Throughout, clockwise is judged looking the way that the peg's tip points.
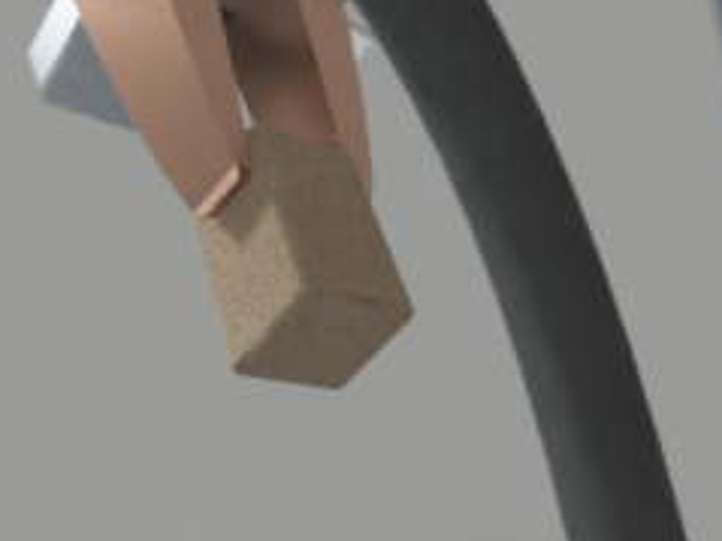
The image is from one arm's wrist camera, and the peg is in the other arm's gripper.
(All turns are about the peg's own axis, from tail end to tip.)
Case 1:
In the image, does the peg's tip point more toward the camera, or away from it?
Toward
